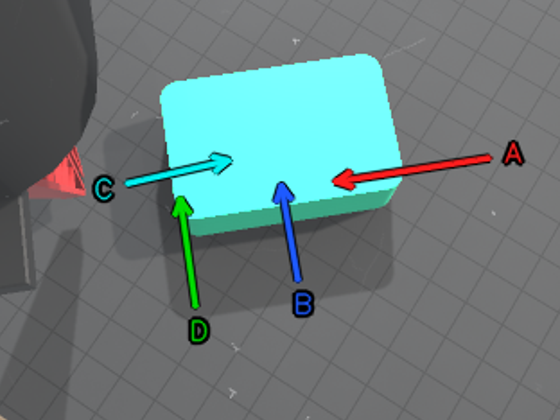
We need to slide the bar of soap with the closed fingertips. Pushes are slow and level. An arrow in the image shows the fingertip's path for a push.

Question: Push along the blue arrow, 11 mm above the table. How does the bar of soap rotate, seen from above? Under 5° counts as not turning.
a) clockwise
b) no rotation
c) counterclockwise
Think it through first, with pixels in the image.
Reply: The push goes from (298, 279) to (281, 185).
In the image, it goes mostly up.
The center of mass is at (279, 146).
The push's line passes through the center of mass.
Pushing up, through the center of mass, slides it with almost no turn.
Answer: b
